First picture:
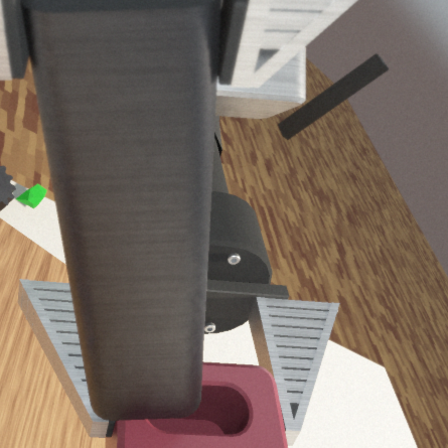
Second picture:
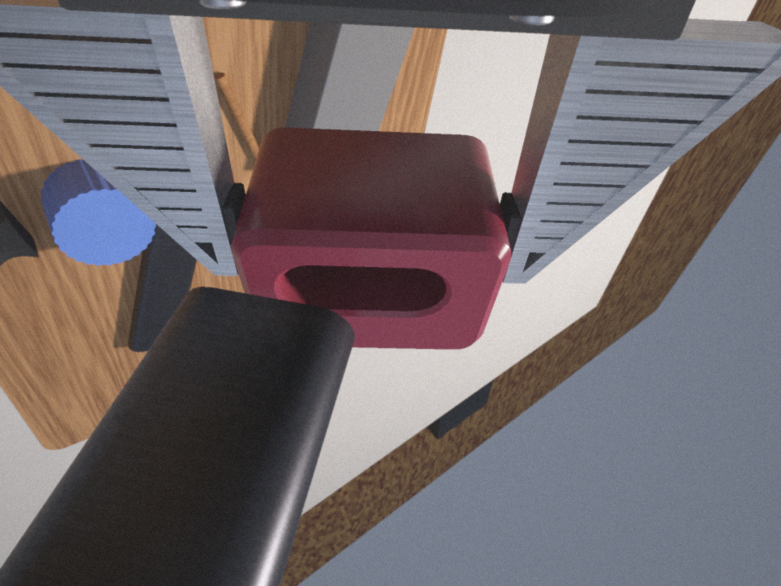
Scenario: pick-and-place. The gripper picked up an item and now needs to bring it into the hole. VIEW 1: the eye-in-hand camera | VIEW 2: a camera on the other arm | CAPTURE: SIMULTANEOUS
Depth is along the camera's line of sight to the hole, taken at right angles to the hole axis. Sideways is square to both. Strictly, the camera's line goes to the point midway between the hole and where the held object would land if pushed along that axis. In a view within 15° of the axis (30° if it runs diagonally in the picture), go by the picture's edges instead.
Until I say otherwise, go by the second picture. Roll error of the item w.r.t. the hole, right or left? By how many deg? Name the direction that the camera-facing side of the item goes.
0 degrees
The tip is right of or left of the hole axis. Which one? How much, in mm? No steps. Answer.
17.7 mm left
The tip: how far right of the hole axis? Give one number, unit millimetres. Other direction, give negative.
-17.7
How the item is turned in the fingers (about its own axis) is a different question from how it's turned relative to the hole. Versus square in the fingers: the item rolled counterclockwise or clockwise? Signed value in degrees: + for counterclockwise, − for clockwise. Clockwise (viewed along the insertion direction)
0
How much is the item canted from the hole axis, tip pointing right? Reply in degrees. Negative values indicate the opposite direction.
+12
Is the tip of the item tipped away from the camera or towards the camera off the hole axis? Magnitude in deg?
3 degrees away
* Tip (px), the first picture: (145, 395)
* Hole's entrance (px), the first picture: (197, 406)
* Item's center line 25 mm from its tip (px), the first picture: (142, 349)
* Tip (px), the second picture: (269, 321)
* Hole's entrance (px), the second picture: (363, 293)
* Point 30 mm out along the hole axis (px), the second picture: (357, 436)
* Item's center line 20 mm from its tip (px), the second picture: (225, 413)
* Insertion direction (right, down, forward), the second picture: [-0.01, -0.78, 0.62]
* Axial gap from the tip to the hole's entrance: 7.2 mm
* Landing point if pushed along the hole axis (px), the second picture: (275, 292)
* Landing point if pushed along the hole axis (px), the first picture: (141, 404)
